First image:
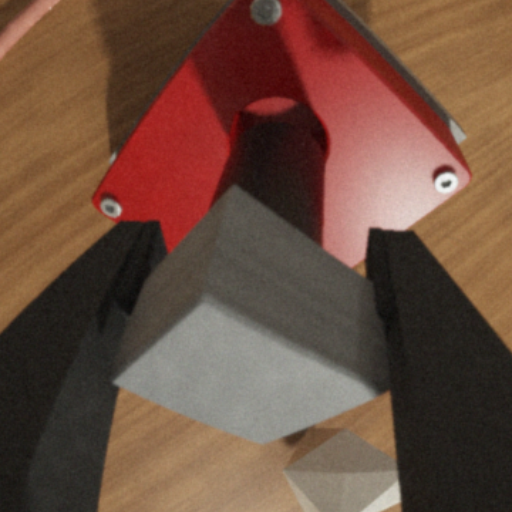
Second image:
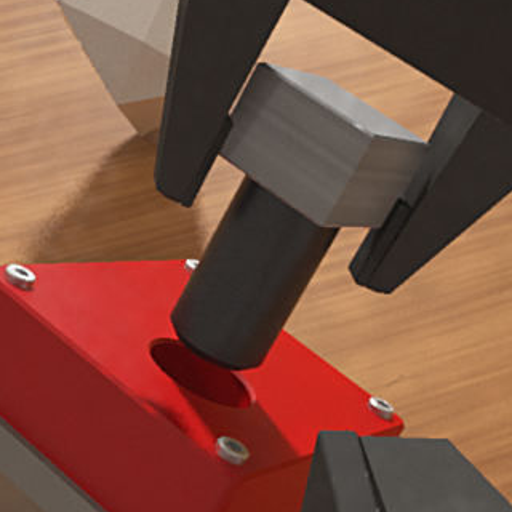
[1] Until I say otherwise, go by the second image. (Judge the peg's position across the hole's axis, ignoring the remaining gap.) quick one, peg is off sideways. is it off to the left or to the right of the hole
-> to the left
